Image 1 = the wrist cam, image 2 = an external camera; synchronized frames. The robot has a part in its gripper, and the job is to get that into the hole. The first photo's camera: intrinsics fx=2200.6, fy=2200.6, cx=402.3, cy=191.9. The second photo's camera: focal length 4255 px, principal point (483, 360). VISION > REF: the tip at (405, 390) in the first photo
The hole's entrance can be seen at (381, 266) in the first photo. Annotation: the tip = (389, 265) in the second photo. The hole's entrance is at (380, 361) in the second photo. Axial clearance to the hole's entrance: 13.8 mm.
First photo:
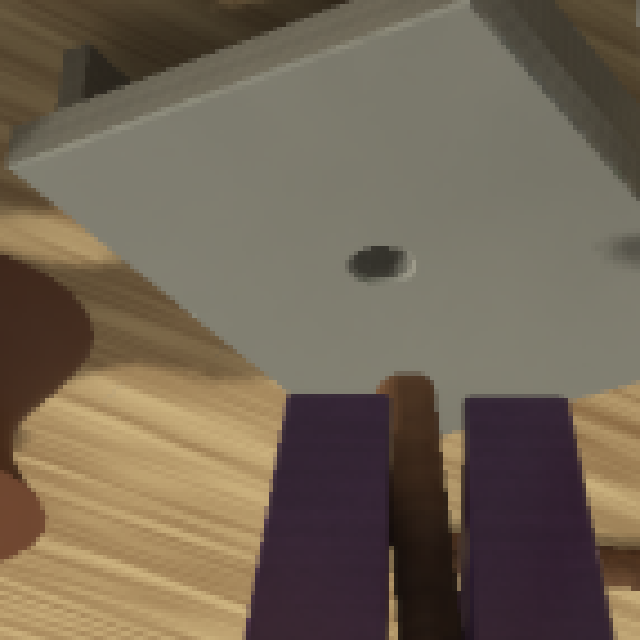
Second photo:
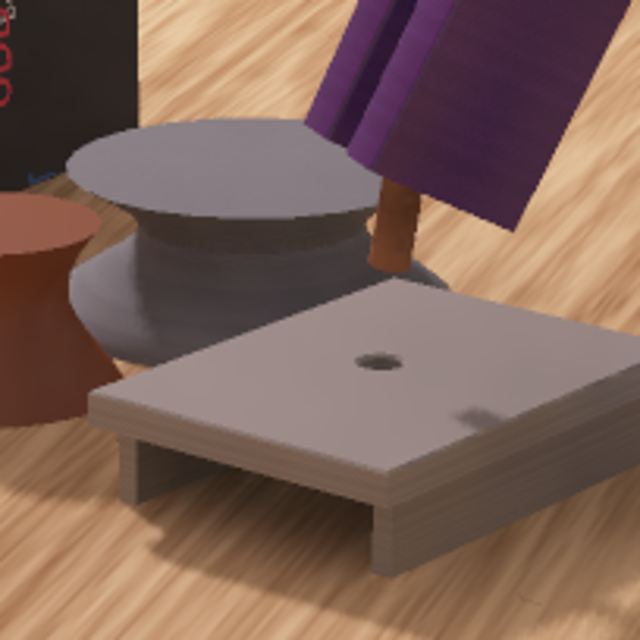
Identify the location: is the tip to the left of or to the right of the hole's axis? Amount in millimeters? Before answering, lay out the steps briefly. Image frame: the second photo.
Tip at (389, 265), hole at (380, 361)
Gap along the axis ≈ 13.8 mm
Pushed straight in, it lands at (388, 367)
Its miss has a component of 7.5 px to the right
Scale that way ≈ 7.72 px/mm
Offset = 7.5 / 7.72 = 1.0 mm
Final answer: 1.0 mm right
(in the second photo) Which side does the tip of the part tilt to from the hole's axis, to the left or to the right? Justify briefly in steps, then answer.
Tip at (389, 265)
10 mm back along its center line: (401, 191)
If it were straight, that would be at (389, 190)
The difference has a component of 11.7 px to the right
At about 7.84 px/mm, that's 11.7 / 7.84 = 1.5 mm
Its back end leans asin(1.5 / 10) = 9° that way, so its tip points to the left
Final answer: Left
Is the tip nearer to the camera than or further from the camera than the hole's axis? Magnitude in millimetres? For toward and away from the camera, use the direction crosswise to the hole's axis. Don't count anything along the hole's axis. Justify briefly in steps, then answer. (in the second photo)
The second photo: tip at (389, 265), hole at (380, 361)
The first photo: tip at (405, 390), hole at (381, 266)
Let g be the gap along the axis, d the offset away from the second photo's camera, and s the offset to the right in the second photo
s ≈ 1.0 mm
In the second photo it looks 12.4 mm out along the axis: 0.95 g + 0.31 d = 12.4
In the first photo it looks 2.4 mm across the axis (right is positive): -0.93 d + 0.36 s = 2.4
Solving: g = 13.8 mm, d = -2.2 mm
Final answer: 2.2 mm nearer
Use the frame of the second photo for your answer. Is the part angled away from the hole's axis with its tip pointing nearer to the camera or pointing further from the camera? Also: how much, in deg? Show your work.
If it were straight, the part would be seen about 73° from end-on
It's seen about 71° from end-on
Its back end leans 73 - 71 = 2° nearer to the camera, so its tip points further from the camera
Final answer: 2 degrees further
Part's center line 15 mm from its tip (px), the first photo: (419, 526)
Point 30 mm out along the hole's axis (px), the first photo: (376, 549)
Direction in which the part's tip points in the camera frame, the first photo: [-0.08, -0.74, 0.67]
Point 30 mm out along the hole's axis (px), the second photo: (382, 138)
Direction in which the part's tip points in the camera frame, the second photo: [-0.17, 0.92, 0.34]
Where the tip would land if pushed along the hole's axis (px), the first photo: (407, 266)
